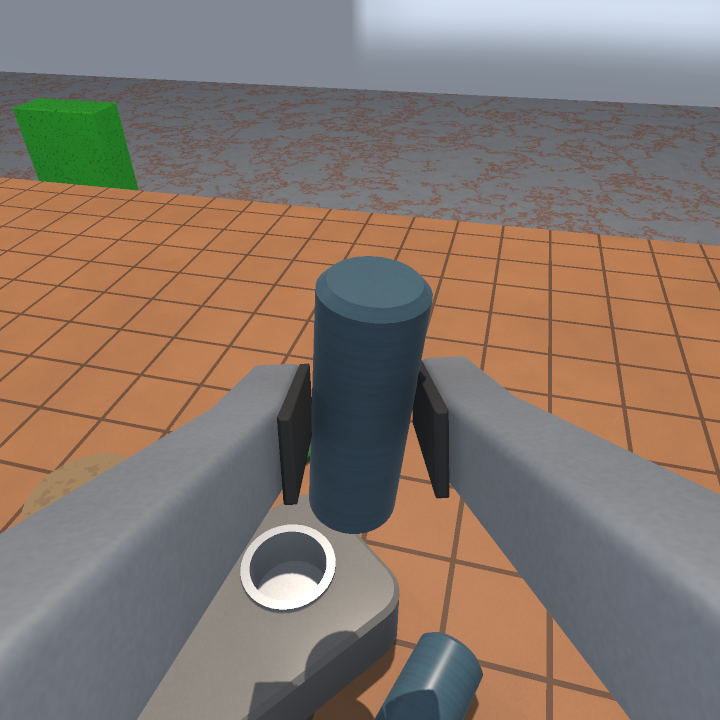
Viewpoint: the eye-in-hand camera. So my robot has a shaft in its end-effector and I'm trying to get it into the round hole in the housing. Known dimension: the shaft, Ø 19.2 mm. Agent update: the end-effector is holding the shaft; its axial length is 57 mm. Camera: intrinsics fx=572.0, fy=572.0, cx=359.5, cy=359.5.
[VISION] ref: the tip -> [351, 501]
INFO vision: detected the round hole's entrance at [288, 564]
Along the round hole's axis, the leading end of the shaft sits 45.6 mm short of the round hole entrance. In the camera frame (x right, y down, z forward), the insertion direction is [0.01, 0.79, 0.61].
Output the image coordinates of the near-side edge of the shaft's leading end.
[356, 531]

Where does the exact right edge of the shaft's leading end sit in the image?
[386, 498]

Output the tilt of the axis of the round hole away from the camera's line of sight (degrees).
33

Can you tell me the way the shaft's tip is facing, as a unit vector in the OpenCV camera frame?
[-0.08, 0.77, 0.63]

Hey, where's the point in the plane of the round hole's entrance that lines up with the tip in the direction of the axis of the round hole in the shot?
[355, 607]

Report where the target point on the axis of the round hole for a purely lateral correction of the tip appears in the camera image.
[271, 457]

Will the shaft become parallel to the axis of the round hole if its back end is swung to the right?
no

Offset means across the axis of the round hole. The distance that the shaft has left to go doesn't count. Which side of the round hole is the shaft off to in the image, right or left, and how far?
Right, 17.5 mm

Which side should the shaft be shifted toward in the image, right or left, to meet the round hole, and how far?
Left, 17.5 mm

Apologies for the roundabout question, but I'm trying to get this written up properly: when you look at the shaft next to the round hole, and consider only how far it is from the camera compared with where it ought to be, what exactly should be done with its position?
Move it farther from the camera

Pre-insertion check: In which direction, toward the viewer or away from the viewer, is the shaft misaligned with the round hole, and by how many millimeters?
Toward the viewer, 16.2 mm

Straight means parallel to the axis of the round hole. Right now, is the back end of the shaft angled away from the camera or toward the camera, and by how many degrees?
Toward the camera, 2 degrees
